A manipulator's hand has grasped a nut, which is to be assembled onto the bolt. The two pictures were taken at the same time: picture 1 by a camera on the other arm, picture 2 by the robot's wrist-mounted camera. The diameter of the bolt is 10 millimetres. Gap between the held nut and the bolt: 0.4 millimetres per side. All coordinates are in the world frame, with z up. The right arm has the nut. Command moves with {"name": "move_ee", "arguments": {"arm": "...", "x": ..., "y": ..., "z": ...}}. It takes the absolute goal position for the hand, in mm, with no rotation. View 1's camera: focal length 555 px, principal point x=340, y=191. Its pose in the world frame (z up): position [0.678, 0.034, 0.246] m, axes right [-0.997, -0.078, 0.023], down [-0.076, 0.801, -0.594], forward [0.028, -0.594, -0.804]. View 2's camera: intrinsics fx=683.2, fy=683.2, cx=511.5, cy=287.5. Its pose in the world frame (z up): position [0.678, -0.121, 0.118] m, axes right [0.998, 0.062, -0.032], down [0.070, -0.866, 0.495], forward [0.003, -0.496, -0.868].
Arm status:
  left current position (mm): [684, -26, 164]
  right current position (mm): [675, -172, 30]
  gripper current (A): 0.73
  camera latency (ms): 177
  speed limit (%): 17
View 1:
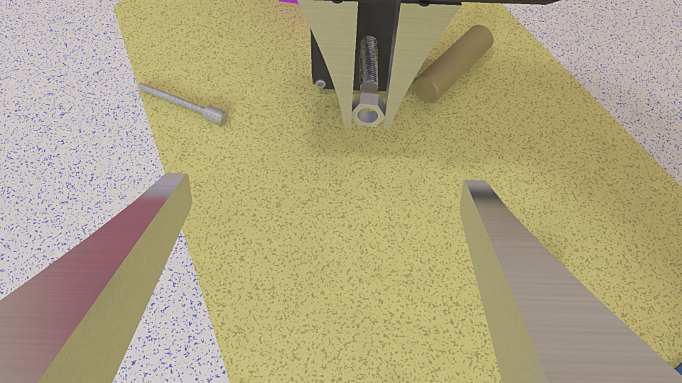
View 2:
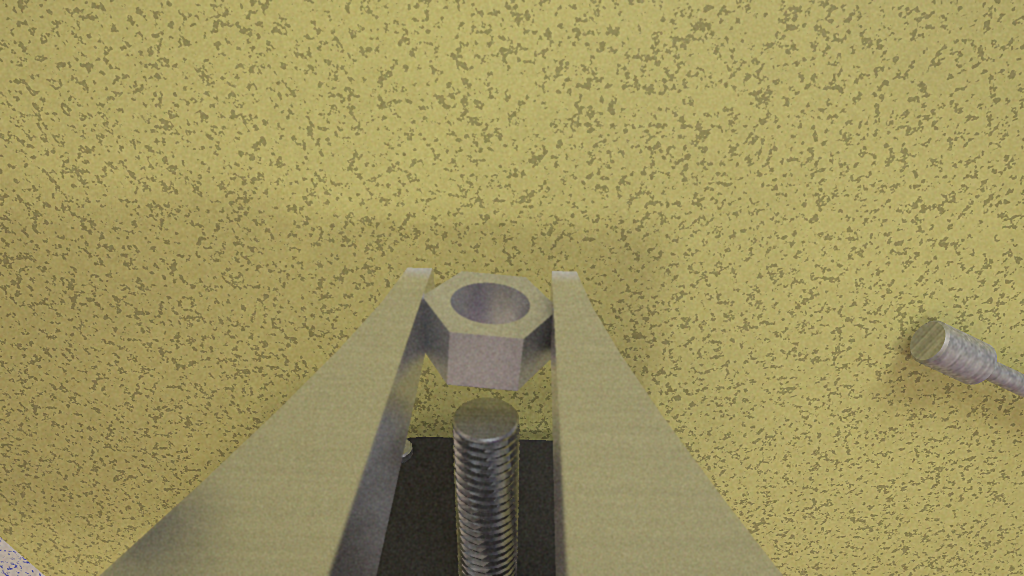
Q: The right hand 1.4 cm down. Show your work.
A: Now at [675, -172, 30]
Move by [0, 0, -14]
x: 675 + 0 = 675
y: -172 + 0 = -172
z: 30 - 14 = 16
=> {"name": "move_ee", "arguments": {"arm": "right", "x": 675, "y": -172, "z": 16}}
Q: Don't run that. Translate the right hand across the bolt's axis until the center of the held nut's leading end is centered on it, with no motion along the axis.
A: {"name": "move_ee", "arguments": {"arm": "right", "x": 675, "y": -172, "z": 33}}
